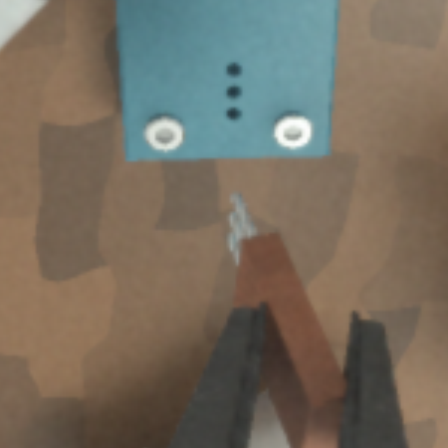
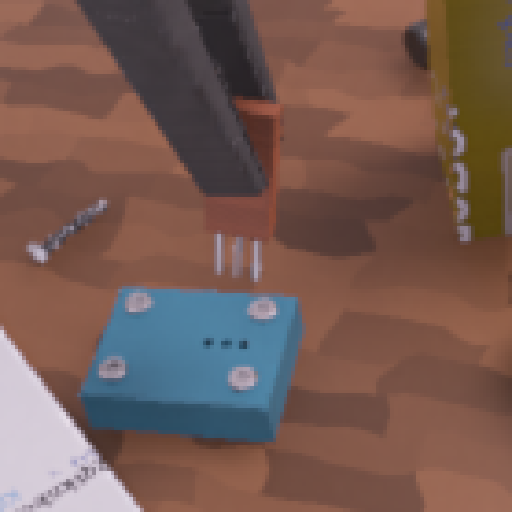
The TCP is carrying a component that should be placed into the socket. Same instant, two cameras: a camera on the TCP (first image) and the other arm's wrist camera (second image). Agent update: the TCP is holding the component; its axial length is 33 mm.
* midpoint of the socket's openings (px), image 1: (233, 92)
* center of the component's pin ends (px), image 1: (233, 216)
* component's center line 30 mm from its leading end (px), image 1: (315, 411)
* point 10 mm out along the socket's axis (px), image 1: (237, 134)
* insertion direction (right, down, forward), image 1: [-0.16, -0.59, 0.79]
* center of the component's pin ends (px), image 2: (237, 274)
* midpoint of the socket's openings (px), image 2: (225, 343)
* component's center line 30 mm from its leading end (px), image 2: (245, 120)
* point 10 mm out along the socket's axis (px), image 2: (216, 305)
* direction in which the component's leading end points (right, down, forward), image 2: [-0.10, 0.81, 0.57]
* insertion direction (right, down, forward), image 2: [0.07, 0.67, 0.74]
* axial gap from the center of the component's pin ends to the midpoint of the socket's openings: 19 mm
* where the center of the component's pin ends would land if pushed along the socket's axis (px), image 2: (253, 349)
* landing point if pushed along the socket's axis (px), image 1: (225, 128)
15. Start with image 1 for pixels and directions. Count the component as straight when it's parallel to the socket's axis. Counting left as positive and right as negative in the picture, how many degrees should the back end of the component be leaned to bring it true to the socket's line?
13°
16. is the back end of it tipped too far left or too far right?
right
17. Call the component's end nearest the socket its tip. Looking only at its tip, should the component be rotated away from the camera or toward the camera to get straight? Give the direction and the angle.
Away from the camera, 9°
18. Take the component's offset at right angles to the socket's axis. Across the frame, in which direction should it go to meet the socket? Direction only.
right
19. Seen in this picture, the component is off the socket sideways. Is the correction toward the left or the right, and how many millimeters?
Toward the right, 1 mm
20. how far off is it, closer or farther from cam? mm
farther, 6 mm
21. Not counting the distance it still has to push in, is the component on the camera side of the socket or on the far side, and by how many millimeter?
On the far side, 6 mm.
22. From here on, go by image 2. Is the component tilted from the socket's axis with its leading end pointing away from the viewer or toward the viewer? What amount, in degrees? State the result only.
toward, 10 deg
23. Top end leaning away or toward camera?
away
